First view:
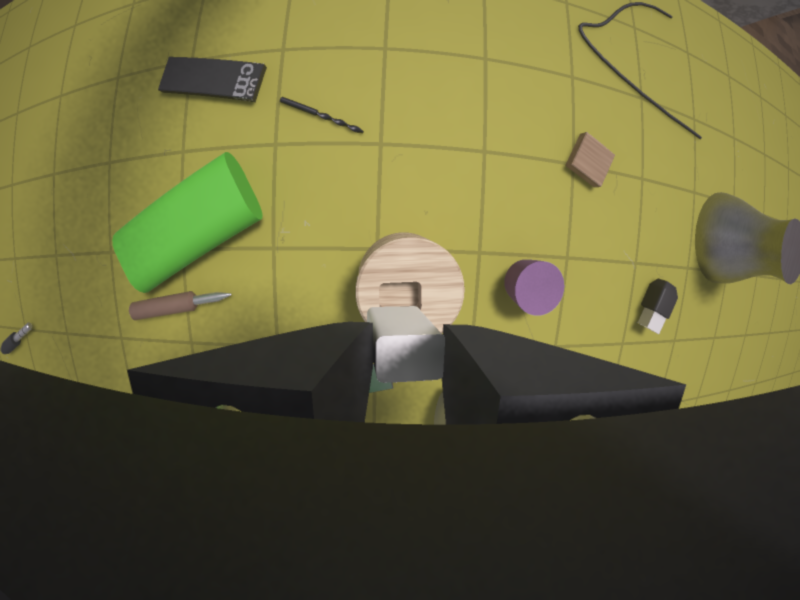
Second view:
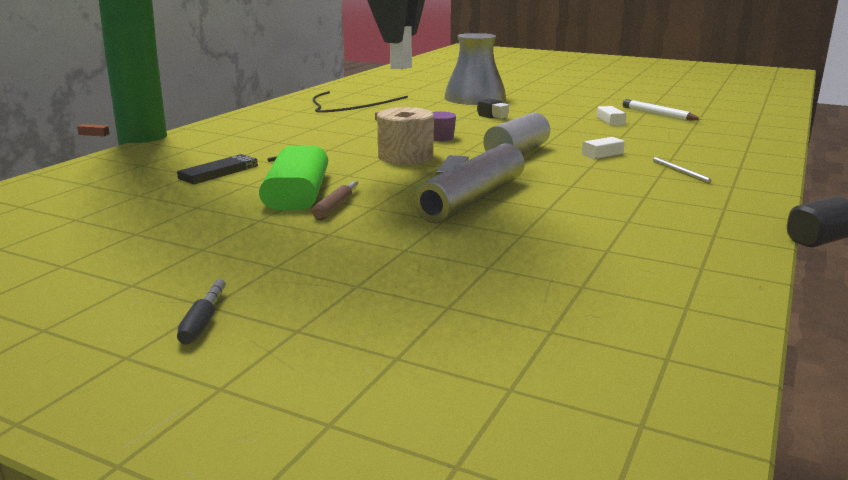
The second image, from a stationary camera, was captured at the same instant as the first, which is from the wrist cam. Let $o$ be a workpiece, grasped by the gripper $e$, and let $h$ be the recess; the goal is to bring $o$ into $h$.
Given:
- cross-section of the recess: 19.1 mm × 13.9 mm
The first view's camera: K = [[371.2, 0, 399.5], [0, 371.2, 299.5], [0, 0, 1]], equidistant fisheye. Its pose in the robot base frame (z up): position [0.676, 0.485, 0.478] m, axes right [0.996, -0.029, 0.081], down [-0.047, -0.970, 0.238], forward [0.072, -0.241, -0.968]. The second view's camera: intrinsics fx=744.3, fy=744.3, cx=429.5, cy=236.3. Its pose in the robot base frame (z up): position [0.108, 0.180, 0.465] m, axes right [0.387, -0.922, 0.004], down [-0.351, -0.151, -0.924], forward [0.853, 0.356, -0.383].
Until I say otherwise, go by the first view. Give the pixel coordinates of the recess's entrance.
(400, 297)

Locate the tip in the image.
(393, 324)

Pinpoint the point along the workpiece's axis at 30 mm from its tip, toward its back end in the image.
(408, 354)

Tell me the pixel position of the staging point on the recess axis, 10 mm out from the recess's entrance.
(402, 302)

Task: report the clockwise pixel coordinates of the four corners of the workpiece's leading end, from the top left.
(367, 307), (419, 306), (418, 341), (367, 343)

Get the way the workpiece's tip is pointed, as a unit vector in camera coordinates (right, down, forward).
[-0.15, -0.20, 0.97]

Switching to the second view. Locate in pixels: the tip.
(401, 68)

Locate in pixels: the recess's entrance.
(405, 114)

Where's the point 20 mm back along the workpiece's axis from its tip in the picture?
(400, 43)

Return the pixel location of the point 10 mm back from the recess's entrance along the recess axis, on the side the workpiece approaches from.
(404, 103)

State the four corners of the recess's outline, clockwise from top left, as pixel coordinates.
(393, 116), (402, 111), (416, 113), (407, 117)

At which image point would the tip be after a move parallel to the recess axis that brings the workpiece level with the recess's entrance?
(401, 115)

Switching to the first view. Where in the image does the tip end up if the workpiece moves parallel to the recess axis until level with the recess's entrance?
(387, 297)

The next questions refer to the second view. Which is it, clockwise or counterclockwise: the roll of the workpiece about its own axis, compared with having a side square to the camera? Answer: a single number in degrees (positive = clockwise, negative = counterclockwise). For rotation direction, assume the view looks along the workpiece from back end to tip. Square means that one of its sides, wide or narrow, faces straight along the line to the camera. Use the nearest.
28

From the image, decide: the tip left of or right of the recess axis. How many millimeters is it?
left, 3 mm

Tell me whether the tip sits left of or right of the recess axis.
left

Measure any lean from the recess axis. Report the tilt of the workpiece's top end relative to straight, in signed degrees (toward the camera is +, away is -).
-5°

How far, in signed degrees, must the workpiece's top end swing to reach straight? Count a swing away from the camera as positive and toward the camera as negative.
-5°

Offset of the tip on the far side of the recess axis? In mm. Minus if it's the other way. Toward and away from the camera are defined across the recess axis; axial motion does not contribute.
-5

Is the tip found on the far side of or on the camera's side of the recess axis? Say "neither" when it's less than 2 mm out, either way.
camera's side

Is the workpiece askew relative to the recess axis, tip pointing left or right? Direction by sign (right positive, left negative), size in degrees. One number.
0
